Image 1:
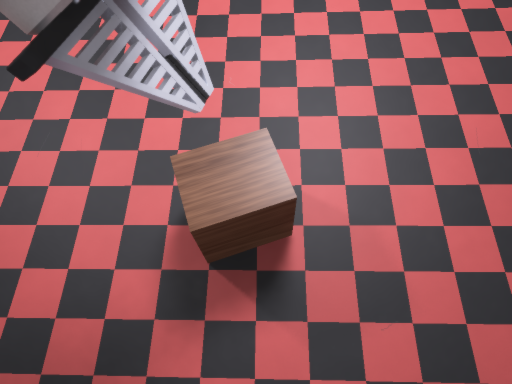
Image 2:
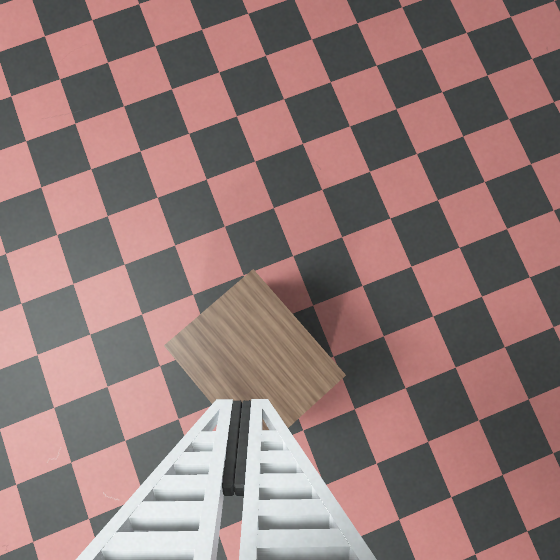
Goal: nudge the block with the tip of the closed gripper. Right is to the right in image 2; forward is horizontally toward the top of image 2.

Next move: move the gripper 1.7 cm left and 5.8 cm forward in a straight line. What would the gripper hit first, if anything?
Nothing
